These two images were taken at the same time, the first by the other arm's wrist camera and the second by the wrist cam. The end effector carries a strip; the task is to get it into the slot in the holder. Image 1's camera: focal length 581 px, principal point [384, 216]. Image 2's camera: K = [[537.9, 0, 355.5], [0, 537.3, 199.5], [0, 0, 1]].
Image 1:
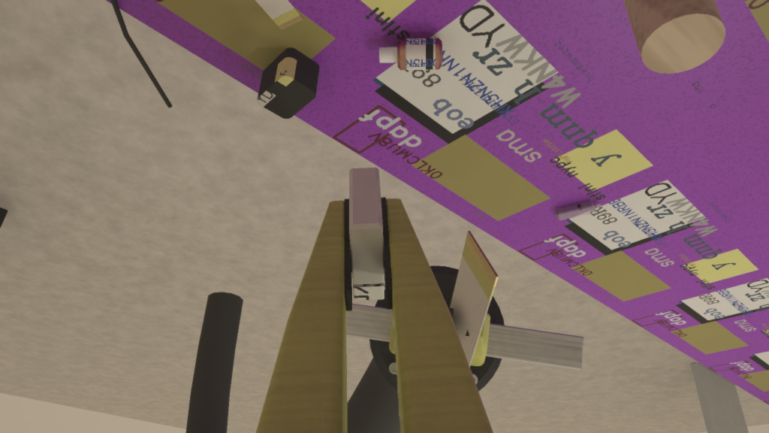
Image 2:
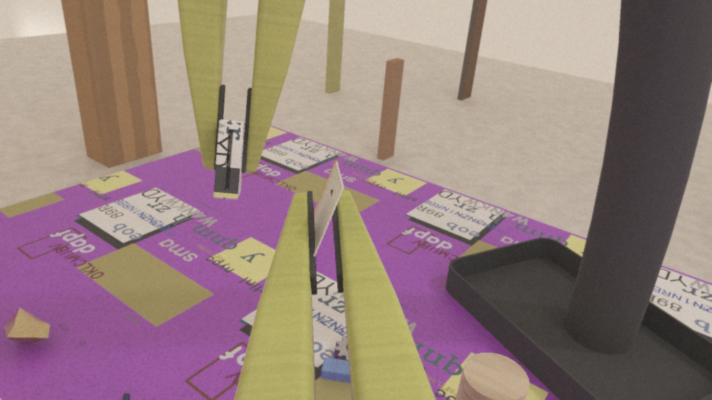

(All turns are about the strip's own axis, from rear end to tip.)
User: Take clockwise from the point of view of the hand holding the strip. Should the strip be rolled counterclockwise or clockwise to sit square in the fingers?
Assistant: counterclockwise
